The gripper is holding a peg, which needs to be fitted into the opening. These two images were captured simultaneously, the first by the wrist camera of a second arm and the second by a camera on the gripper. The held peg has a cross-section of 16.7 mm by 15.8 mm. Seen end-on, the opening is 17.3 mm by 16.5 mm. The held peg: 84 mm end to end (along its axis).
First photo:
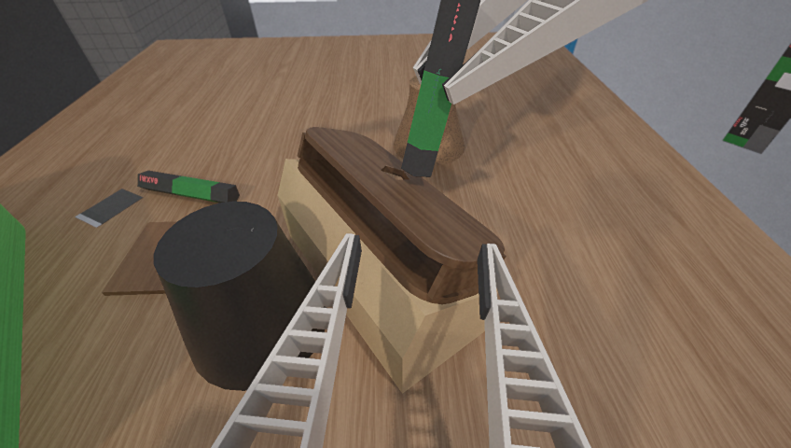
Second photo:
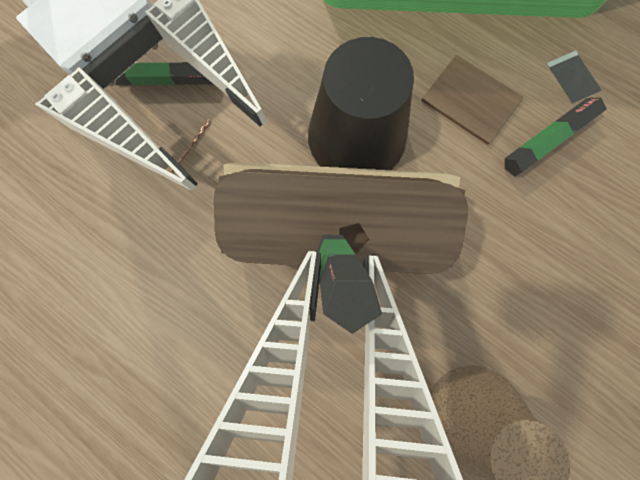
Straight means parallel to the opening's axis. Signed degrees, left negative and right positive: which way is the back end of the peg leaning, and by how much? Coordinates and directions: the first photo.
-7°
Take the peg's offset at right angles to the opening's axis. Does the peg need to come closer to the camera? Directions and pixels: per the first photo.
No.
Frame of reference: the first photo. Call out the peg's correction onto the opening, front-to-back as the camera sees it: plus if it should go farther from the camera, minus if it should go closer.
+4 mm
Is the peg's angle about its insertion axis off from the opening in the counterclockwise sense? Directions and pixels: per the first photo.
No.
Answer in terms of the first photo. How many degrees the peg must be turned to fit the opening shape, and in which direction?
16° counterclockwise
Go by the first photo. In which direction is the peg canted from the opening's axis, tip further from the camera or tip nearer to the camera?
further
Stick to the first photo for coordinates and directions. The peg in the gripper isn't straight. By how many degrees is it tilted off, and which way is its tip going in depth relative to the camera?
2°, tip away from the camera
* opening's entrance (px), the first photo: x=395, y=172
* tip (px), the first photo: x=416, y=171
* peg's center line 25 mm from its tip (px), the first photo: x=428, y=126
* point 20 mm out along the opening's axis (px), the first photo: x=408, y=139
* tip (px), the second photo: x=332, y=247
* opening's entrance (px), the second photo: x=352, y=238
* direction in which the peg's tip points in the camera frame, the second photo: [-0.03, -0.17, 0.99]
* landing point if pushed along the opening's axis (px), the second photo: x=332, y=244
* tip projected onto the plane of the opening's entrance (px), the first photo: x=412, y=182
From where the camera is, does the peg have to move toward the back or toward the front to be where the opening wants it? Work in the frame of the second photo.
front
